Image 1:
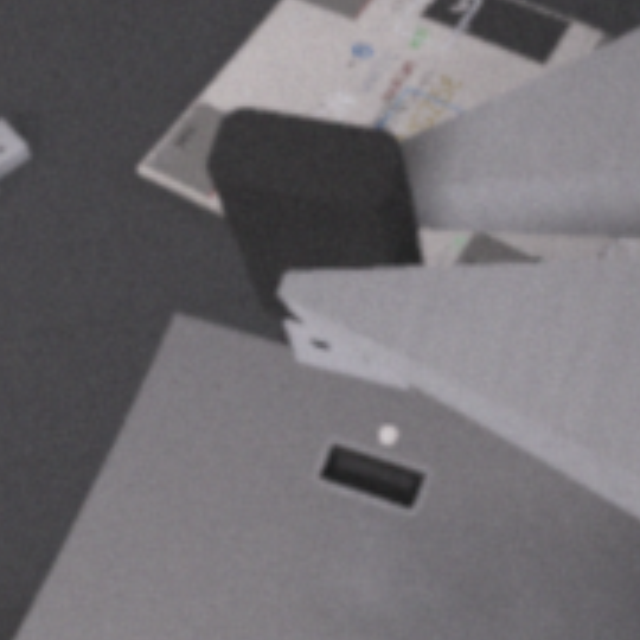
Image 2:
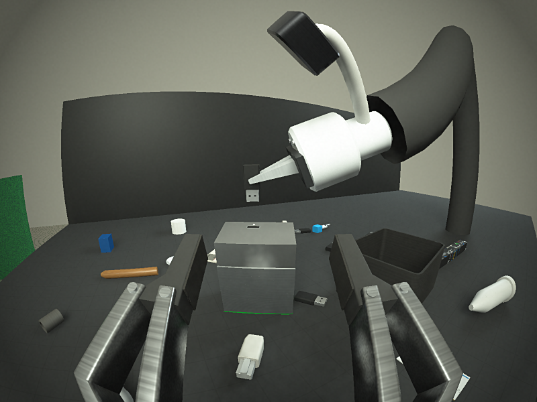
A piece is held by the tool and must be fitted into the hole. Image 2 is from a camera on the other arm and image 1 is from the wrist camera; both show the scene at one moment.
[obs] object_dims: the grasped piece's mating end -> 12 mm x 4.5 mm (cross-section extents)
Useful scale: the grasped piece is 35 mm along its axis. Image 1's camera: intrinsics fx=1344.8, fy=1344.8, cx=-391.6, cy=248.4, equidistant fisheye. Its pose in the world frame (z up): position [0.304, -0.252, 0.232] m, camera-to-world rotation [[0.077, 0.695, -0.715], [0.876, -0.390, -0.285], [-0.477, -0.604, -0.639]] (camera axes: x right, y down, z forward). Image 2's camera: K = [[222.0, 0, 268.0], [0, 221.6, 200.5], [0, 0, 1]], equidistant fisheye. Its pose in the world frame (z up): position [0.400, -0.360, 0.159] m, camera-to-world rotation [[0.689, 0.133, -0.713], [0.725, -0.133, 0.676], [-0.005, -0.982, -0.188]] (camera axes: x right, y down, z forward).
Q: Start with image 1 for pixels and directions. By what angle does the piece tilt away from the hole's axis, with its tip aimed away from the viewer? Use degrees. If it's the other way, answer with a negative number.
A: 1

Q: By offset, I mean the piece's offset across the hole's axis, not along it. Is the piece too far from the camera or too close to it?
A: Too far from the camera, by 1.6 mm.
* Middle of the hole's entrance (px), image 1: [372, 476]
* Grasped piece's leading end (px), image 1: [360, 355]
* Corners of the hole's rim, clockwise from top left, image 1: [332, 442], [427, 473], [412, 511], [317, 478]
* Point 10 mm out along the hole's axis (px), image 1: [365, 442]
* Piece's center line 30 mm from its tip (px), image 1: [314, 192]
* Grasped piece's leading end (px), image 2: [252, 200]
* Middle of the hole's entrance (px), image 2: [253, 226]
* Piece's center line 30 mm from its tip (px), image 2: [251, 170]
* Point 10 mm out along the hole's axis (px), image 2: [253, 217]
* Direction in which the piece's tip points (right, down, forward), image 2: [0.03, 0.94, 0.33]
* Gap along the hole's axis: 27.2 mm
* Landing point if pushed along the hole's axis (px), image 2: [253, 226]
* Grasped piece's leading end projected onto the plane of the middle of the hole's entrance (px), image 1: [380, 460]
